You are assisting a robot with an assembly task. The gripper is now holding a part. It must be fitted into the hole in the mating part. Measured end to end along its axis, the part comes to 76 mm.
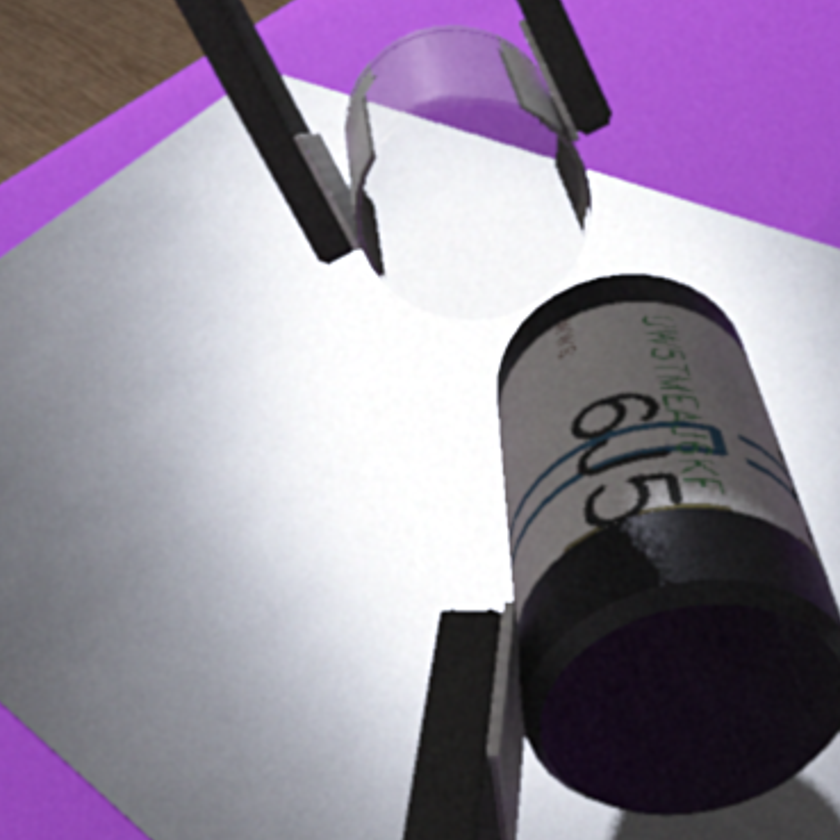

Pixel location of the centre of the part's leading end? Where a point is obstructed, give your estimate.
(620, 380)
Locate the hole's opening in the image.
(476, 216)
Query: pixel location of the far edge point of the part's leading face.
(646, 466)
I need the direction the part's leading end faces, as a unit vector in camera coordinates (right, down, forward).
[-0.12, -0.65, 0.75]
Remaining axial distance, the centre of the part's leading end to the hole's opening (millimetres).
66.3 mm
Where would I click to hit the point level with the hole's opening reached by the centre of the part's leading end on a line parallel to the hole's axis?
(553, 205)
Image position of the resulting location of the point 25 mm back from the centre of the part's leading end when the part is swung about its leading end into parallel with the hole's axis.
(654, 467)
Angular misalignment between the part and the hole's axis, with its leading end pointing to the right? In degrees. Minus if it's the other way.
5
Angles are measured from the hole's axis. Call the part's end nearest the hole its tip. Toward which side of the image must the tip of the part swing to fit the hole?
Left
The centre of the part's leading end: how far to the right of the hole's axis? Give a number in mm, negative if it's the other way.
15.8
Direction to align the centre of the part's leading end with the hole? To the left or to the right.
Left
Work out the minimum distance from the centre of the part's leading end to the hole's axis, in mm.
16.1 mm
